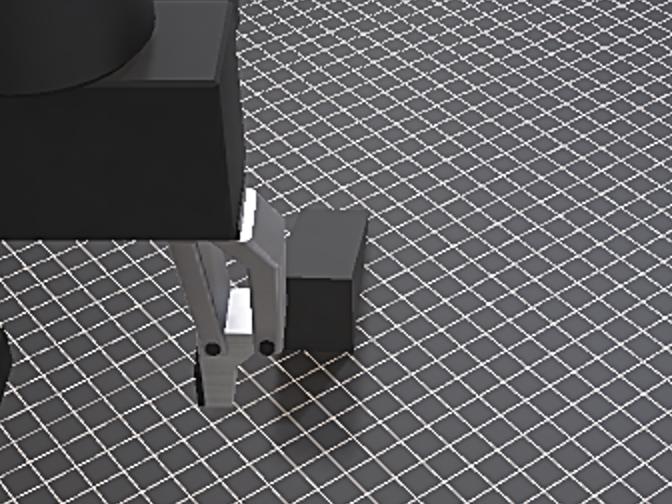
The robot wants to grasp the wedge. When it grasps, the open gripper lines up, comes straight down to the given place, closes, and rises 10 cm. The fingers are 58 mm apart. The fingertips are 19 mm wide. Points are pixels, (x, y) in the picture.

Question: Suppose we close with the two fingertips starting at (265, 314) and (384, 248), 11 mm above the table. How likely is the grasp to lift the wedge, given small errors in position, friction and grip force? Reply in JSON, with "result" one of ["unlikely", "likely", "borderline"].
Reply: {"result": "borderline"}
